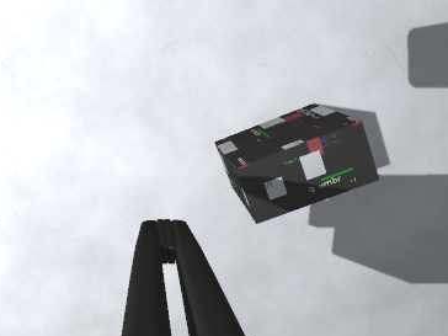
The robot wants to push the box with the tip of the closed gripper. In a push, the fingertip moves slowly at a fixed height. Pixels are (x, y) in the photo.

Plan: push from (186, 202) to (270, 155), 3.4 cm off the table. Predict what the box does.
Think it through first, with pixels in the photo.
In the photo, it goes mostly right.
The center of mass is at (287, 158). Projected to the push's height, it's at (294, 163).
The push's line passes above the center of mass.
Pushing right, above the center of mass, turns it clockwise.
Answer: It slides, and turns clockwise by about 15° (seen from above).
